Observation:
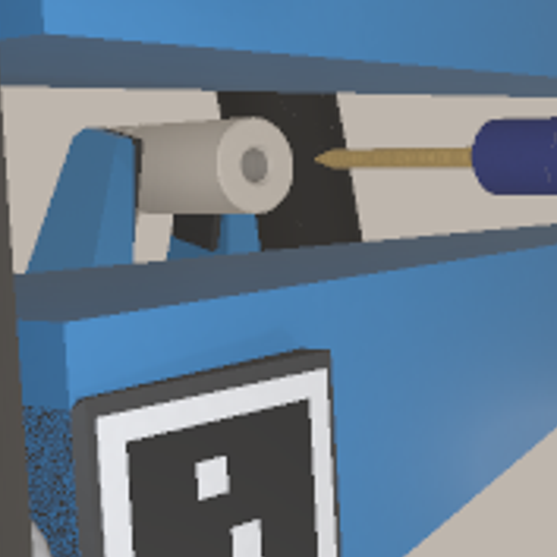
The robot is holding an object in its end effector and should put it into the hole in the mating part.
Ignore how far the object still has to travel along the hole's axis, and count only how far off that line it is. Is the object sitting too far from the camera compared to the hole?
Yes

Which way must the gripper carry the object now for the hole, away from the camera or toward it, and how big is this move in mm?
Toward the camera, 2.1 mm.

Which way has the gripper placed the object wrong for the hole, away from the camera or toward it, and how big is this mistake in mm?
Away from the camera, 2.1 mm.
